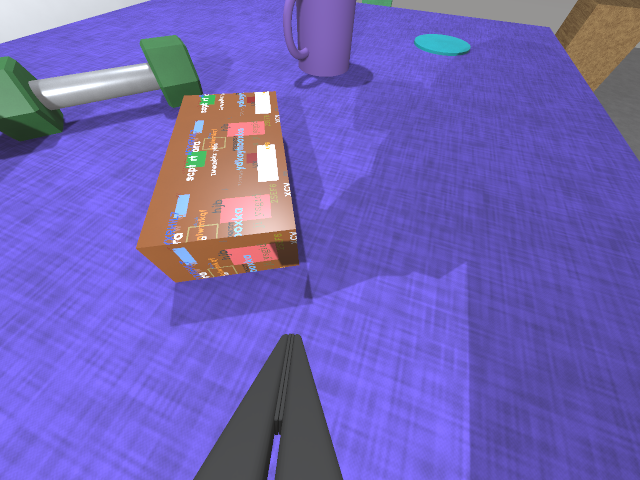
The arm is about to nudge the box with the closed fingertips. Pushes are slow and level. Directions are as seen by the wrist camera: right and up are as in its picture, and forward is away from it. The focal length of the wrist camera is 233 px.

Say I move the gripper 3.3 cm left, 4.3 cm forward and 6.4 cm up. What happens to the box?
It slides along with almost no turn.

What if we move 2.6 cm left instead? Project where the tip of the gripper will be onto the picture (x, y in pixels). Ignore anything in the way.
[237, 338]

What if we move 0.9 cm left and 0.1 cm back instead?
[273, 338]

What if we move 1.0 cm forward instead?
[294, 330]

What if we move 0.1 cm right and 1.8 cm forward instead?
[297, 325]

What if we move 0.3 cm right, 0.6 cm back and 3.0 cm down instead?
[296, 411]
